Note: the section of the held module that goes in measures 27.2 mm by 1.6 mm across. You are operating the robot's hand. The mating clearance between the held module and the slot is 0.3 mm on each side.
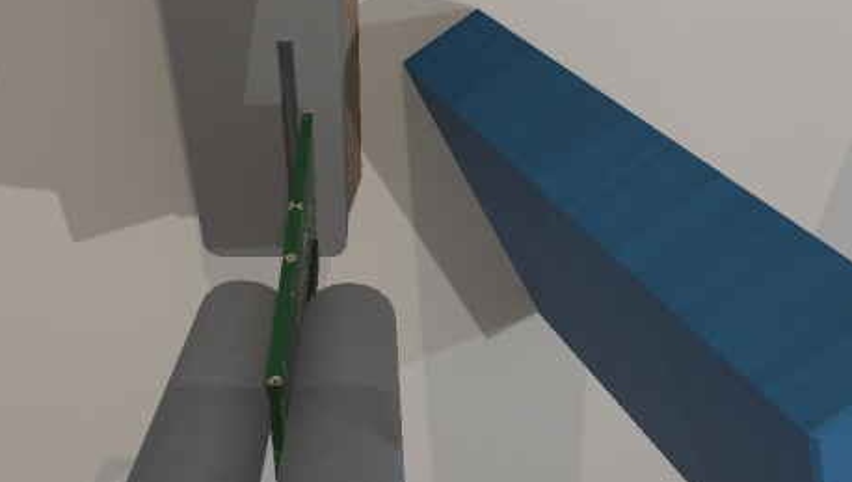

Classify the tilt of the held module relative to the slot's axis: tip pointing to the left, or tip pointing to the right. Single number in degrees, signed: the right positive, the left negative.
-1

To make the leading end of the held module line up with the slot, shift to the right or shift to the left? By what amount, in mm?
4.5 mm left

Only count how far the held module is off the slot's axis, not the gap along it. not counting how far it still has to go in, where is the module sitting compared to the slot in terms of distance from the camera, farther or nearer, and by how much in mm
farther, 9.2 mm

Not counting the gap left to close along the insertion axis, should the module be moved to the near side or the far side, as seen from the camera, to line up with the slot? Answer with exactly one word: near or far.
near

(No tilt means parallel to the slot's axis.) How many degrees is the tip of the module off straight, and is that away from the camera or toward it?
4°, toward the camera

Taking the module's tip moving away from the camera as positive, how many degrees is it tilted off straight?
-4°
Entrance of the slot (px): (290, 127)
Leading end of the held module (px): (310, 184)
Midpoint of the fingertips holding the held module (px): (297, 319)
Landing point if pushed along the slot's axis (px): (311, 180)
